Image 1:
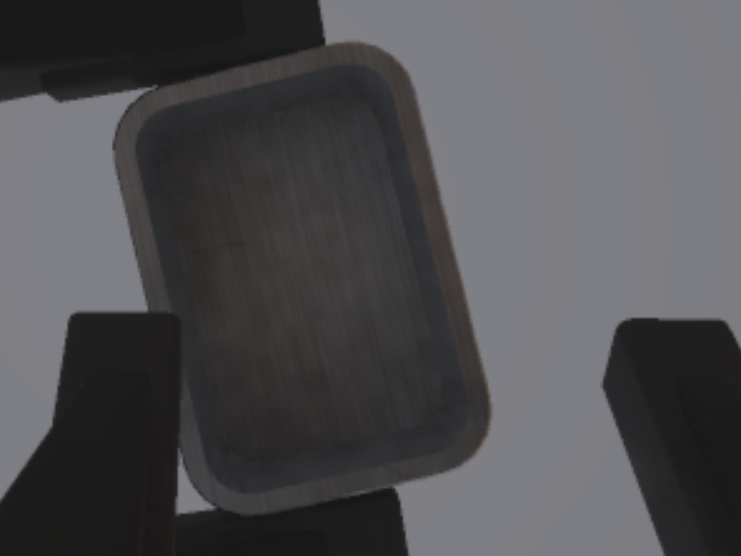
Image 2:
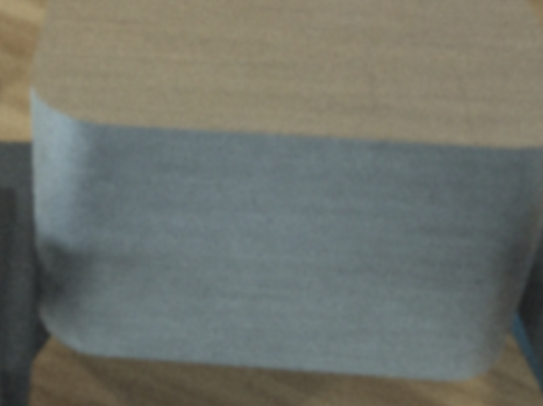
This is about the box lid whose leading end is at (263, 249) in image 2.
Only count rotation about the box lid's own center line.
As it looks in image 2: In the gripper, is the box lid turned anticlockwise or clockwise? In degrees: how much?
4° clockwise

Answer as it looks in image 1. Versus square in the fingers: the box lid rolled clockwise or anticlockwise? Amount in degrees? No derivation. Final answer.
4° anticlockwise

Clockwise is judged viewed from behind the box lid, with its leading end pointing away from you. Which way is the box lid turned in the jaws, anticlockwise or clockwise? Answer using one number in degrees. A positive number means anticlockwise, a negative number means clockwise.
-4
